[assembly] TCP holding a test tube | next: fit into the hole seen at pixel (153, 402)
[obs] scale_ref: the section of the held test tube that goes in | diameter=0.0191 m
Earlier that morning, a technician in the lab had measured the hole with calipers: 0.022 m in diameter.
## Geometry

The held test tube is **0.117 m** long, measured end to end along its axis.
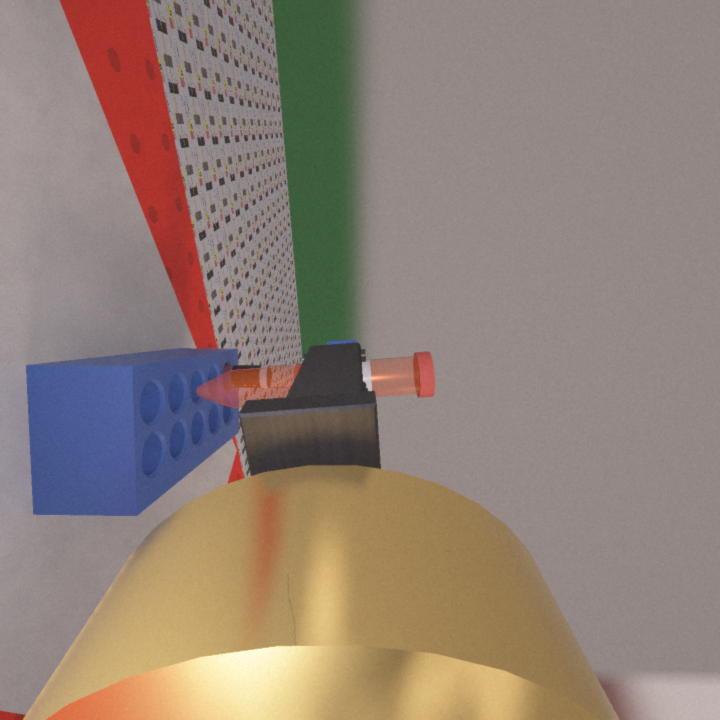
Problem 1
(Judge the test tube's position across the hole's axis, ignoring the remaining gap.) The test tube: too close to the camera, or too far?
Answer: Too close
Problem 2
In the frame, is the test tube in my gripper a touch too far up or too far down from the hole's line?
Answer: up
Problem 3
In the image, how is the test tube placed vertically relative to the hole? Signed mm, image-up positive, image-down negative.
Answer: +5.8 mm
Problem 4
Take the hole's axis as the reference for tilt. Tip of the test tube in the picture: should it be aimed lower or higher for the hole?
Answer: higher
